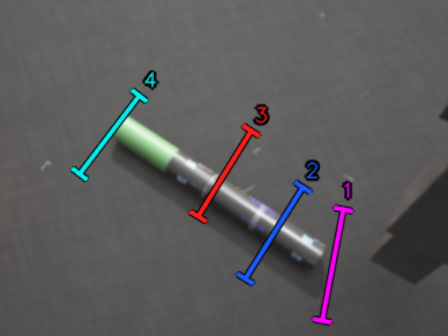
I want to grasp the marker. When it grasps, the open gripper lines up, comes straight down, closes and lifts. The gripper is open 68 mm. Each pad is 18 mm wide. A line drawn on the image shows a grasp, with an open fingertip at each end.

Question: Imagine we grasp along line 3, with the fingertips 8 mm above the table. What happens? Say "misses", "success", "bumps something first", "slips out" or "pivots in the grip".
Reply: success
